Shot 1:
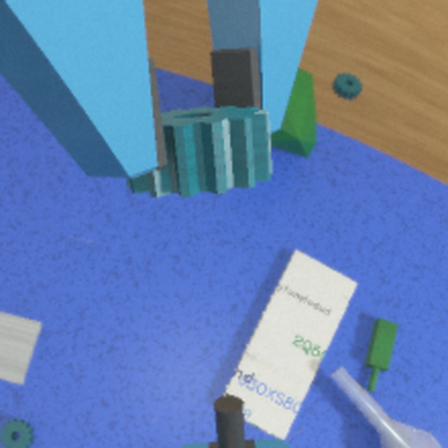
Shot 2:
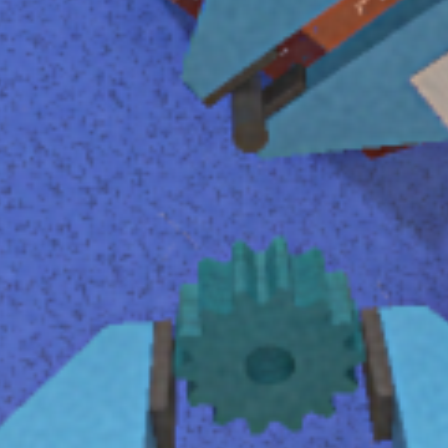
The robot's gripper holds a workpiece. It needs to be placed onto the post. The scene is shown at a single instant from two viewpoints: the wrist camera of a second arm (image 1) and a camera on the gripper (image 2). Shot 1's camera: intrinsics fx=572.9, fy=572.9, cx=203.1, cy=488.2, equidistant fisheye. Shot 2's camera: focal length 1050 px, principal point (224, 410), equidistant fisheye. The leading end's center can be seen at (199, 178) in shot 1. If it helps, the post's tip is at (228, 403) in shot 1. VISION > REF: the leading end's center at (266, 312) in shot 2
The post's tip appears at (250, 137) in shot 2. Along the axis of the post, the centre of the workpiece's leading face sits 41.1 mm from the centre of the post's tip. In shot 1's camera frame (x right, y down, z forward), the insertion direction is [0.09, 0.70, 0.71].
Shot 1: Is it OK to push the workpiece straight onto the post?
No. Move the workpiece 0.0016 m right and 0.0012 m to the near side. Then guide it straight on.
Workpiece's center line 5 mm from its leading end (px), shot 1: (196, 145)
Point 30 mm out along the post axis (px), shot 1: (216, 248)
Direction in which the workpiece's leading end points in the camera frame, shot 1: [0.09, 0.71, 0.70]
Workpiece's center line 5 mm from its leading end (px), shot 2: (267, 339)
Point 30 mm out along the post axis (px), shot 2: (260, 246)
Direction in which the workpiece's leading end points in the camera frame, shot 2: [-0.01, -0.68, 0.74]
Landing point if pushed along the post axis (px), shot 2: (251, 149)
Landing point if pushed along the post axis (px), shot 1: (219, 400)
